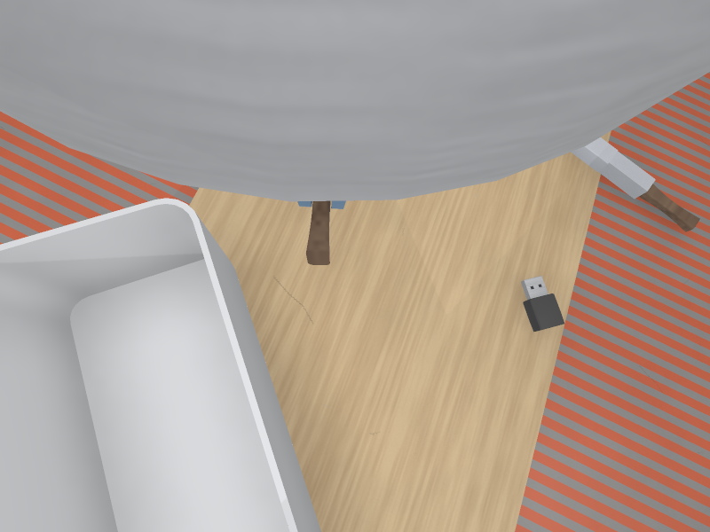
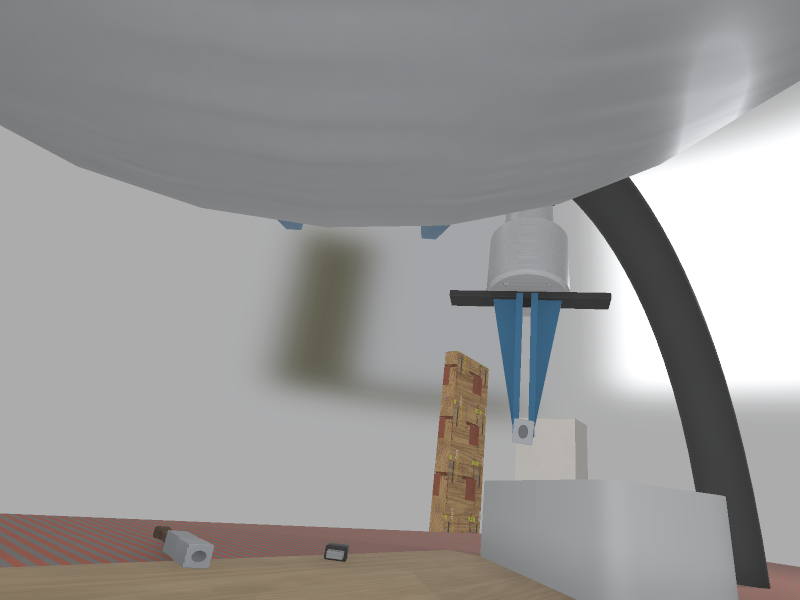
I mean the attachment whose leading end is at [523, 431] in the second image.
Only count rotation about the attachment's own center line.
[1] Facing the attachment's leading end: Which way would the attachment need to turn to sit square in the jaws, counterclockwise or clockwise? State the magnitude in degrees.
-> 4.3 deg counterclockwise
